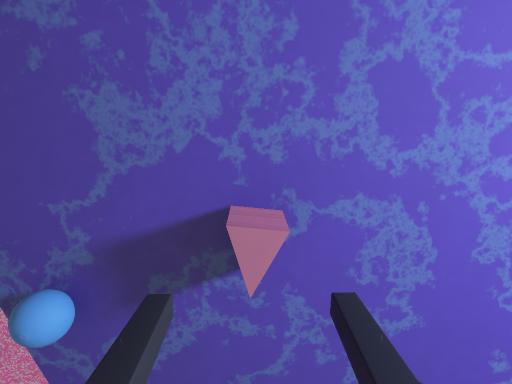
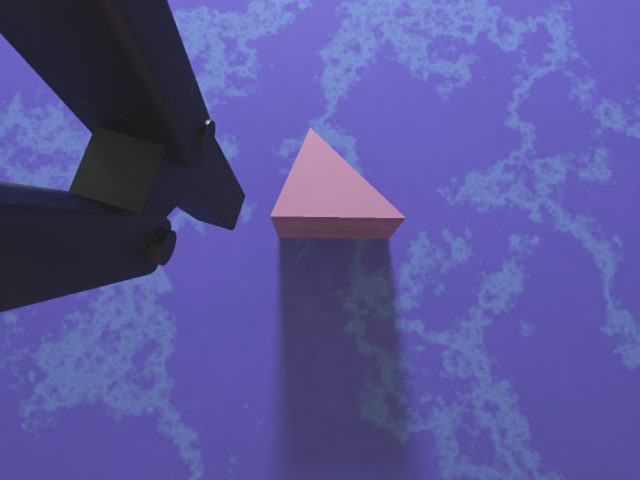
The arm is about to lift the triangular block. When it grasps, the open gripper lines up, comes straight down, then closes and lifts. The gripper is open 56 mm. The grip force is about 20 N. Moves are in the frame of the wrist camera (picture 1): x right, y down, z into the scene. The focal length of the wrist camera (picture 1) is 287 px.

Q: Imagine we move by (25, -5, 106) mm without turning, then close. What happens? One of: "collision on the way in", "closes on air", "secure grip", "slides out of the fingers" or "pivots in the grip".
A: collision on the way in

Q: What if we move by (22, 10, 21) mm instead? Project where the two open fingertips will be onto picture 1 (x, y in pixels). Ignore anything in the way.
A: (239, 308) and (369, 307)

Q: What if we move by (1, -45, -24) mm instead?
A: (152, 172) and (357, 171)

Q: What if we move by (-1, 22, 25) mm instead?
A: (187, 331) and (313, 330)

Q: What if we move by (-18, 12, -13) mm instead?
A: (102, 359) and (283, 357)

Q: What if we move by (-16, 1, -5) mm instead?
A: (121, 312) and (286, 310)

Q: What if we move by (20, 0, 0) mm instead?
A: (229, 305) and (386, 303)

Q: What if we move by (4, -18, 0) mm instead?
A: (183, 254) and (340, 253)

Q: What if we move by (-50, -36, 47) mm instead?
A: (101, 199) and (210, 199)
